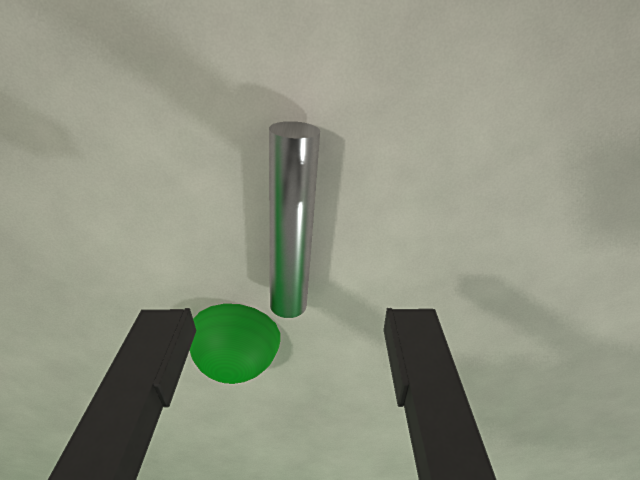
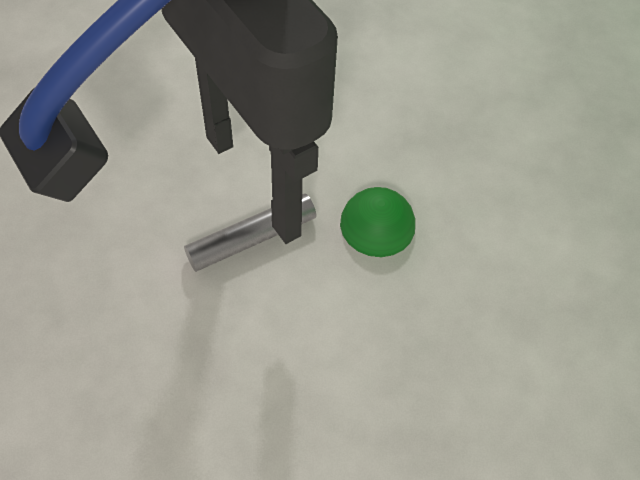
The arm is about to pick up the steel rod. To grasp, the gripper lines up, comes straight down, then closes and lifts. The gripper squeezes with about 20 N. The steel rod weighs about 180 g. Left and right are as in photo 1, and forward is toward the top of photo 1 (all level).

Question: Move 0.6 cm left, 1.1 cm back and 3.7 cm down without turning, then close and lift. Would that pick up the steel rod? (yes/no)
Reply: no
